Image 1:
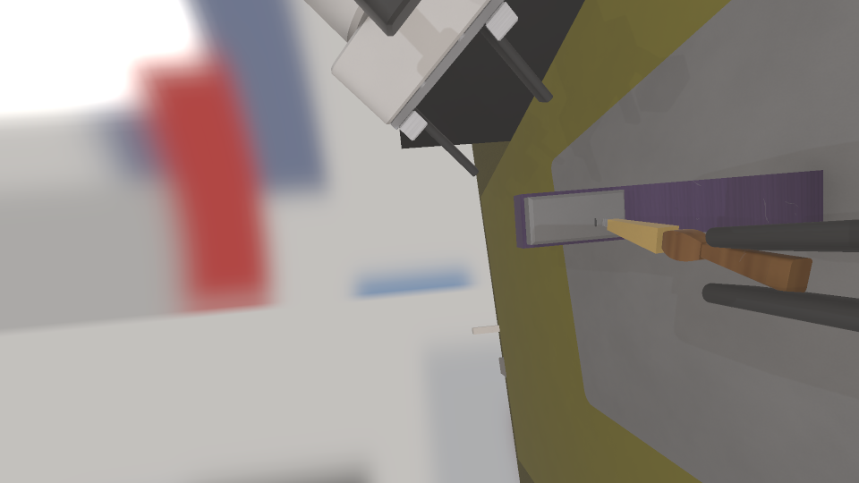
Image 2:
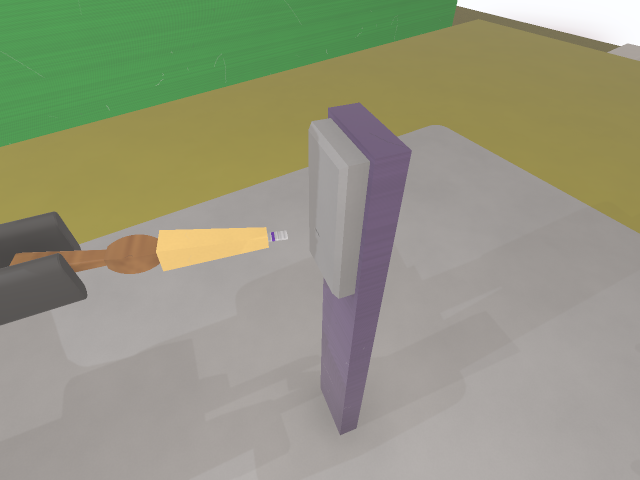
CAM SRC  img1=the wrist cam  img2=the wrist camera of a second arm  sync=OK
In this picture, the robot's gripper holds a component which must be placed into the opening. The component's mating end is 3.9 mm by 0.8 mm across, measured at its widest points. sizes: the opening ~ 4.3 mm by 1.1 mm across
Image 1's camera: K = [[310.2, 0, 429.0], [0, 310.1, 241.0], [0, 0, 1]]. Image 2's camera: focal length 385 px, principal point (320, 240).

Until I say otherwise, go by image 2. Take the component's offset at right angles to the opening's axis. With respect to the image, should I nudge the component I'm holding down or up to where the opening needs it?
down

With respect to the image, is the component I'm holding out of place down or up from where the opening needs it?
up

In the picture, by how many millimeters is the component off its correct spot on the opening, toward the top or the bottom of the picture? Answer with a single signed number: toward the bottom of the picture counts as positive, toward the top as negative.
-1.4 mm

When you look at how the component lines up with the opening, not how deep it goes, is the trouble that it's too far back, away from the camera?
No

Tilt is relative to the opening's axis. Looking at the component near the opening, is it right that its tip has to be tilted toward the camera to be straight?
No

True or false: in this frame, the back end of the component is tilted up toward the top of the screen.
True

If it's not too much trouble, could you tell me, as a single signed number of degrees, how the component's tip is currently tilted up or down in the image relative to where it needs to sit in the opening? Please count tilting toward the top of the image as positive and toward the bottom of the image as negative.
-7°
